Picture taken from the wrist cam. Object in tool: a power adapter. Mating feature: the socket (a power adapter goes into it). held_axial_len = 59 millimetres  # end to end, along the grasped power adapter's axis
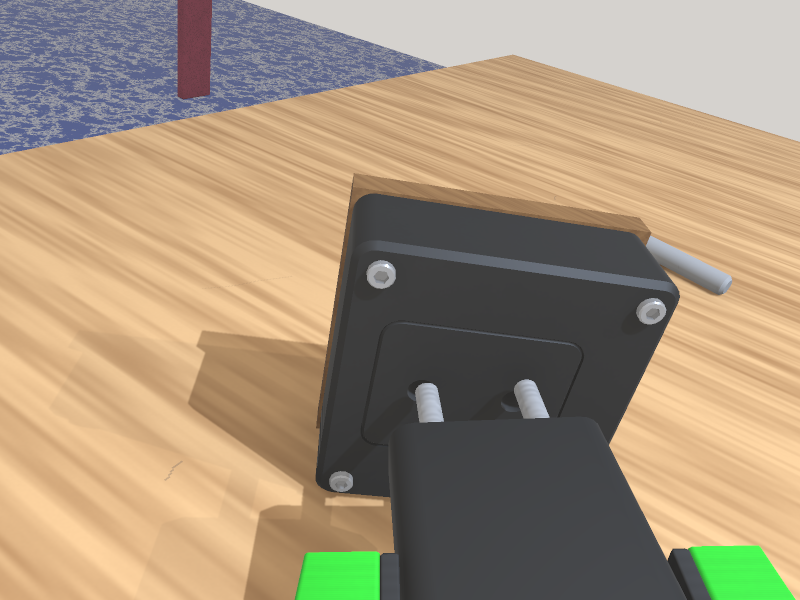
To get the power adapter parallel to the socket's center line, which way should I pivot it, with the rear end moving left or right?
Left
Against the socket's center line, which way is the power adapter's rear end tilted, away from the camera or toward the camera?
Toward
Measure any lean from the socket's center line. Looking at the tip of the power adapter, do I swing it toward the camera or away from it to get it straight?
Toward
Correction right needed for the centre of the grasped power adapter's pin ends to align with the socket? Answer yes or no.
No
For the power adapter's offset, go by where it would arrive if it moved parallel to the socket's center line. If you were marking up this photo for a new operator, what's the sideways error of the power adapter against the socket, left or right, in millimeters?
Right, 1.6 mm
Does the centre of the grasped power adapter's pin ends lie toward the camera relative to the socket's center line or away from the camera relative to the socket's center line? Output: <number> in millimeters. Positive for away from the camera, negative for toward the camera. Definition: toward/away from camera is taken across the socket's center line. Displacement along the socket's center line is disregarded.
-3.4
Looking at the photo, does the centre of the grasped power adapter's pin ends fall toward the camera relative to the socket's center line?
Yes
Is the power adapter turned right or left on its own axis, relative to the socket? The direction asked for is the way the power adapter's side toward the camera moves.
Left
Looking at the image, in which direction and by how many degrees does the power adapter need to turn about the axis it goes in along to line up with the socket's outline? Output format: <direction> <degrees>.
clockwise 10
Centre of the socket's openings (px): [468, 396]
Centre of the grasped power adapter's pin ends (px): [475, 388]
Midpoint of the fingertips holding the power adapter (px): [529, 577]
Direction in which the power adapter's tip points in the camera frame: [-0.07, -0.49, 0.87]
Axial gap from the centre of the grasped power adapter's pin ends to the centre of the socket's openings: 2.0 mm
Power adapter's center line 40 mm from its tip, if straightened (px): [515, 576]
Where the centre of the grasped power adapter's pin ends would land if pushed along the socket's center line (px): [474, 382]
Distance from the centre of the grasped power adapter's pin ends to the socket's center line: 3.7 mm
